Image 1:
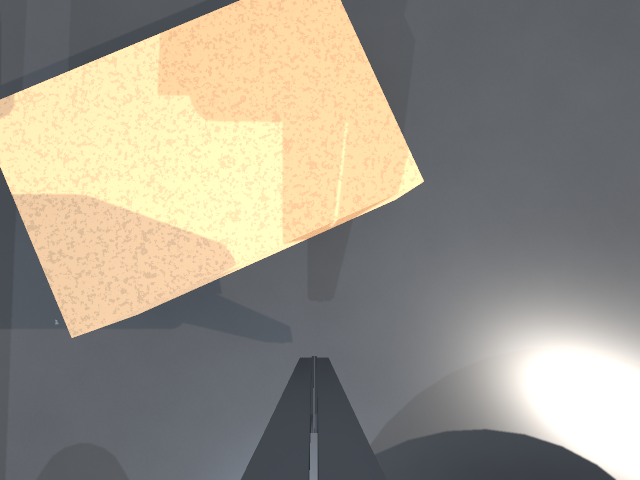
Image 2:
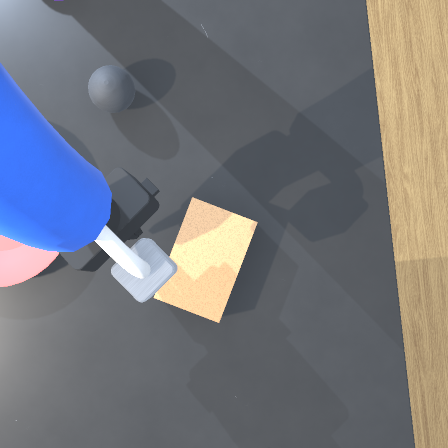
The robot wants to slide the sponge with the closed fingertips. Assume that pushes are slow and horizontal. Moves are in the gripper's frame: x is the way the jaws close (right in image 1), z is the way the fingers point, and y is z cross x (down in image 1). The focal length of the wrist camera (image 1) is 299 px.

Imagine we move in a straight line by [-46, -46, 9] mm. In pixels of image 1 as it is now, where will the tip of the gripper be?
[182, 227]

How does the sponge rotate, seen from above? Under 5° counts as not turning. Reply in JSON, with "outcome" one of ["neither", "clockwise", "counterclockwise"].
{"outcome": "clockwise"}

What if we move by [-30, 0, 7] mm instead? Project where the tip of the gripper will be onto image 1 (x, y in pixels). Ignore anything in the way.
[231, 352]

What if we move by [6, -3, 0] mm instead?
[332, 355]

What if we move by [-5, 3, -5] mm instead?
[300, 378]

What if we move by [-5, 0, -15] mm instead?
[296, 392]

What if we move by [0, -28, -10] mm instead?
[314, 295]
